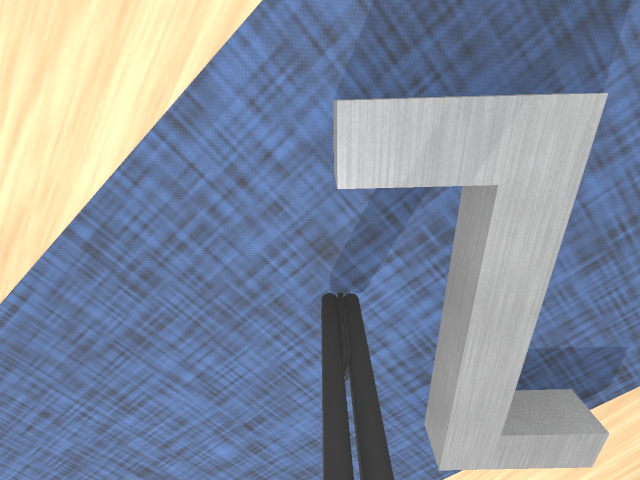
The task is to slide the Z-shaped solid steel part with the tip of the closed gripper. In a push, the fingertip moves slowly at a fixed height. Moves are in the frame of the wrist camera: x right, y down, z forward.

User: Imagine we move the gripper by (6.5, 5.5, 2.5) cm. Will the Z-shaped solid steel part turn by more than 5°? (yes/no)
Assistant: yes
